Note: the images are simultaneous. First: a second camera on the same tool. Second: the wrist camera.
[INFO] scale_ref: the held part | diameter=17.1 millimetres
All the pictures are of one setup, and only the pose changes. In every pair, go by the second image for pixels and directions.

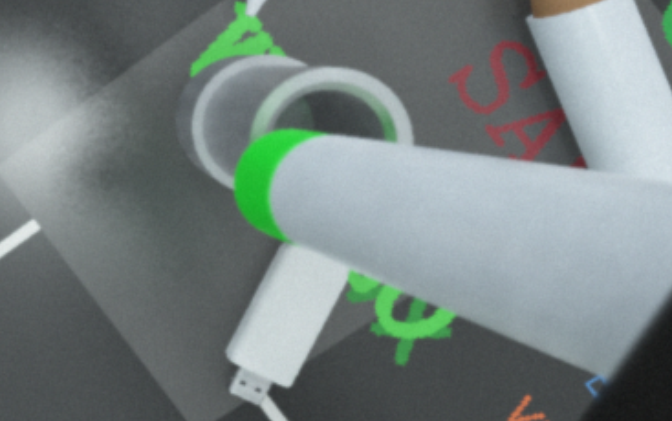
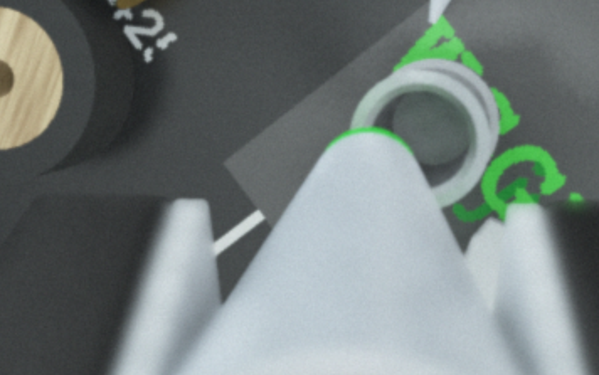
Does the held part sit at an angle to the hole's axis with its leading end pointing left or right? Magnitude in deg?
8 degrees left

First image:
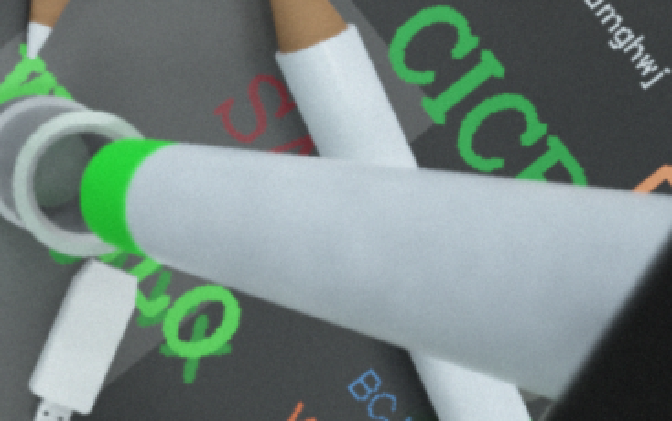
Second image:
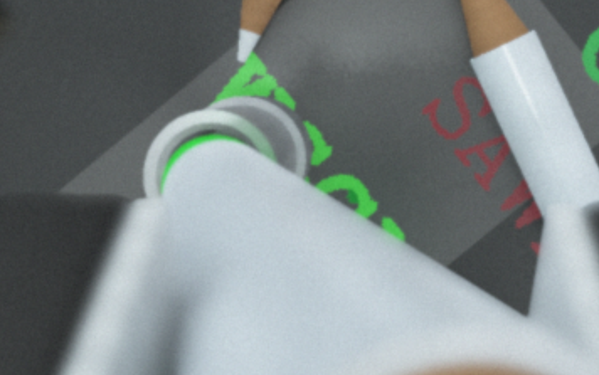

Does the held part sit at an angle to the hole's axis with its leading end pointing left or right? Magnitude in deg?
15 degrees left

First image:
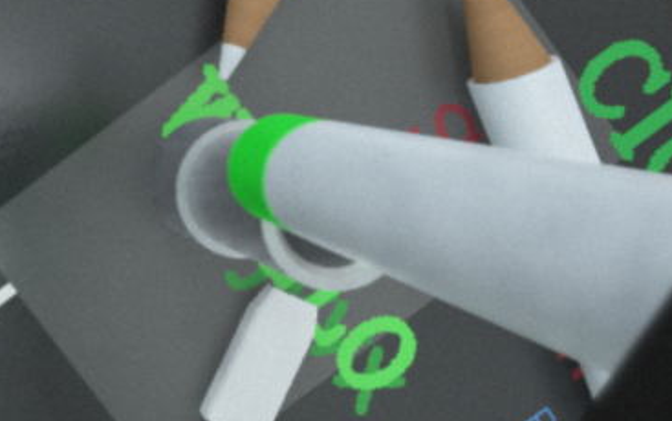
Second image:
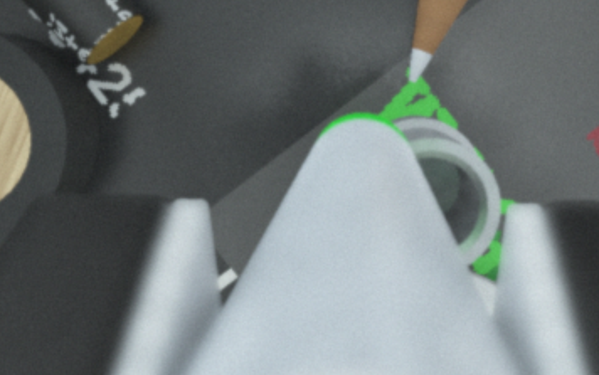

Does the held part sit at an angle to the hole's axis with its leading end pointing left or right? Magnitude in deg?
1 degree left

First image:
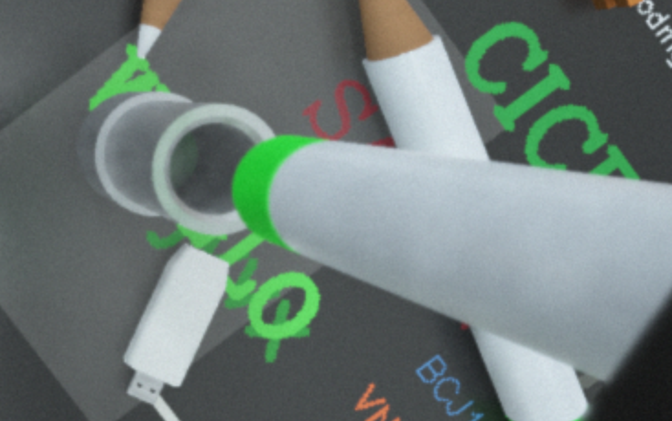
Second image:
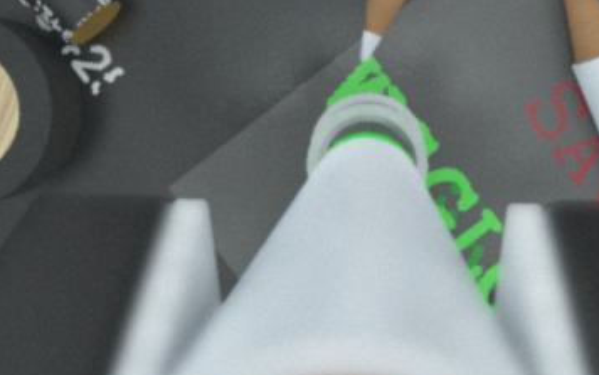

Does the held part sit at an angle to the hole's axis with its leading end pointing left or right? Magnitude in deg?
0 degrees

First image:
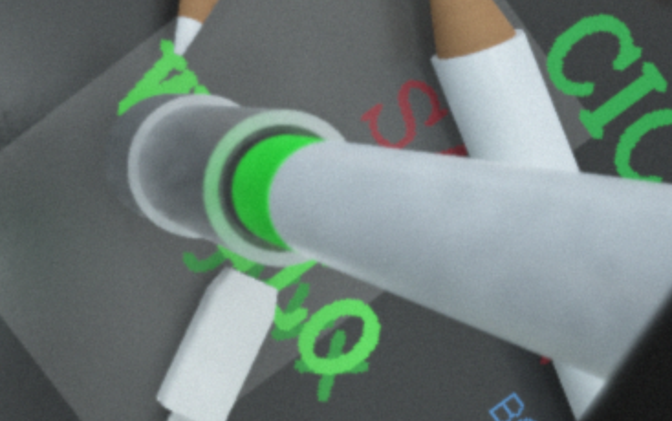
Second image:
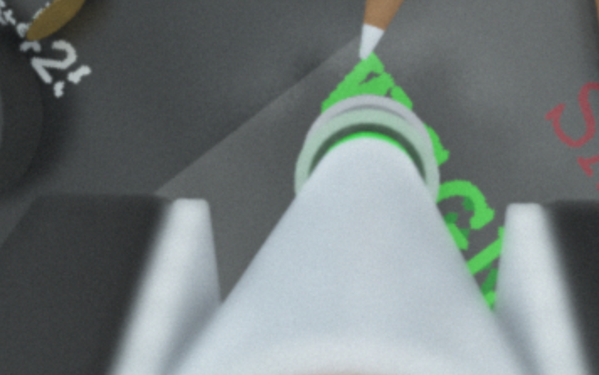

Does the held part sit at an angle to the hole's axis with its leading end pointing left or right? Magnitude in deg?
0 degrees
